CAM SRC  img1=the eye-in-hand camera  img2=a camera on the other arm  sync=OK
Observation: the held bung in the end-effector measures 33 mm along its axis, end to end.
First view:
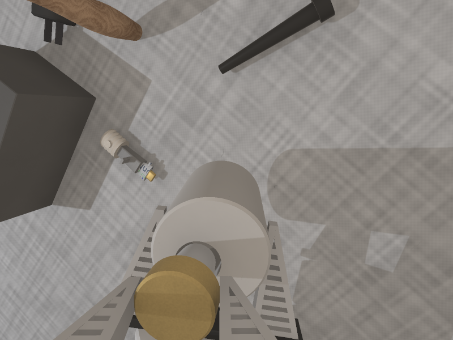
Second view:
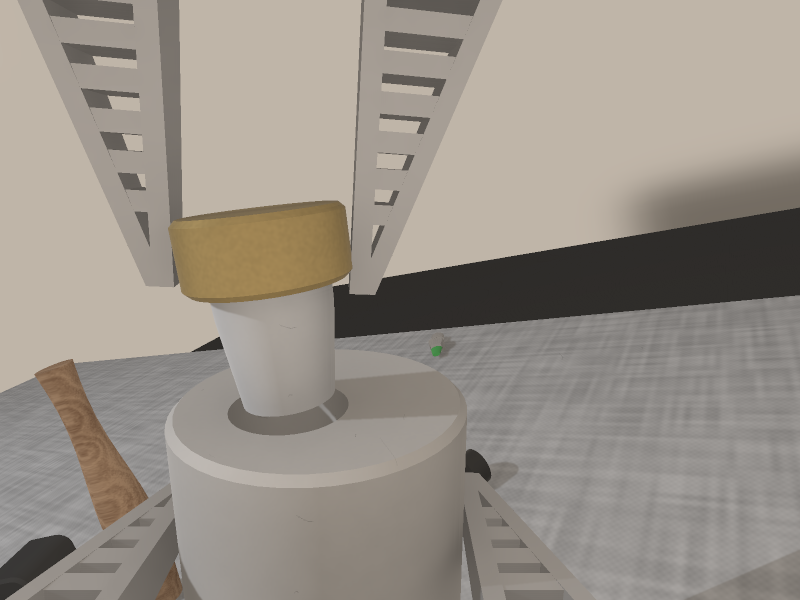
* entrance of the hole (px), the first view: [197, 262]
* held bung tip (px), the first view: [197, 260]
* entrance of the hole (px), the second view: [289, 406]
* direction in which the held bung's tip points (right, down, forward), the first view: [0.15, -0.21, 0.97]
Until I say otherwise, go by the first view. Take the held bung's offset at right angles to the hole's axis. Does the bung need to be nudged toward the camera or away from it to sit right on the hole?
Away from it
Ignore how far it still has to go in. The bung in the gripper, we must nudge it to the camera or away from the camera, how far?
Away from the camera, 1.7 mm.
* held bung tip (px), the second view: [290, 395]
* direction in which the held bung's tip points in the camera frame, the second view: [0.11, 0.97, 0.24]
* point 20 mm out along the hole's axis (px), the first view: [190, 291]
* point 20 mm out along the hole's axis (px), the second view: [283, 294]
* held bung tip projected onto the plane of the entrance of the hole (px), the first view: [197, 259]
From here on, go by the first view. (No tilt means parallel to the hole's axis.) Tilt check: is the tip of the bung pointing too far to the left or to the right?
right
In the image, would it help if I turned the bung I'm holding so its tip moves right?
No
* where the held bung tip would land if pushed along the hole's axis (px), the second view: [290, 401]
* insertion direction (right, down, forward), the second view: [0.00, 0.97, 0.25]
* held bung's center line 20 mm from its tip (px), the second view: [271, 286]
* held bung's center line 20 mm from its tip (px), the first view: [183, 288]
